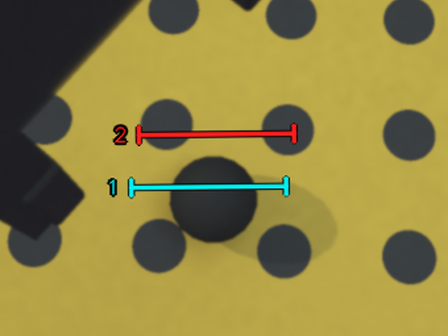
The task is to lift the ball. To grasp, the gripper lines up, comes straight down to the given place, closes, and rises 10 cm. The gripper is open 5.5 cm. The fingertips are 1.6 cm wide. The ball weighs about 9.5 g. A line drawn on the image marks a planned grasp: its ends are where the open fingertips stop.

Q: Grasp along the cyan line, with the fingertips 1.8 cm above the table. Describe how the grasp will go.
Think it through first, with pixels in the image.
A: Open fingertips: [131, 187] and [286, 186]
Way in: clear.
The fingers overlap it by 1.3 cm from their tips.
Width at the pads: 2.9 cm
Once gripped, the pads press on it about 10° from head-on.
Weight: about 9.5 g
Center of mass: [213, 199], 0.4 cm horizontally from the middle of where it's gripped
The pads can hold that.
Answer: It's held firmly, and lifts cleanly.
